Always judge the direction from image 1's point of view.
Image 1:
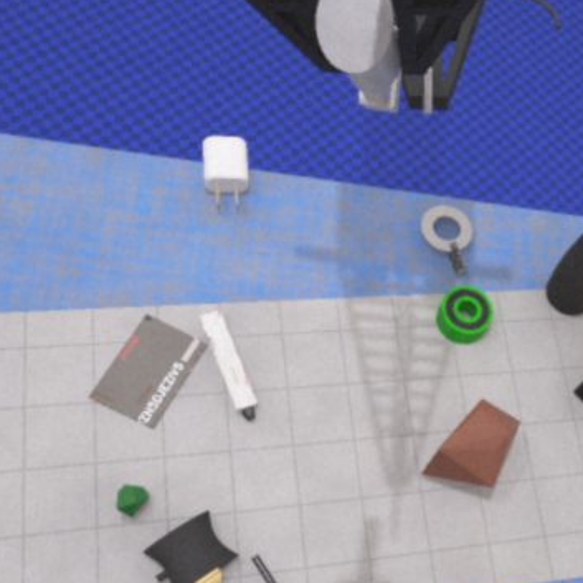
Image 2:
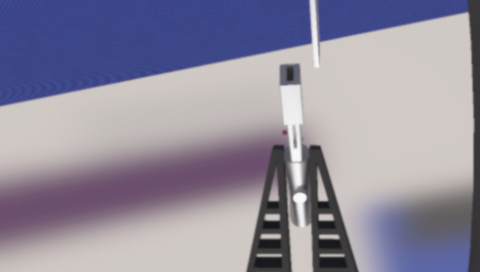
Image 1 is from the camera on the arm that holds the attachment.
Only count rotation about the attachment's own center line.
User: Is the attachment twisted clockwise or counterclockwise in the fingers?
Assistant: Clockwise

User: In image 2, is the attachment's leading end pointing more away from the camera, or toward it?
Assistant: Toward

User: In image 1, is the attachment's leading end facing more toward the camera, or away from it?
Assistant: Away
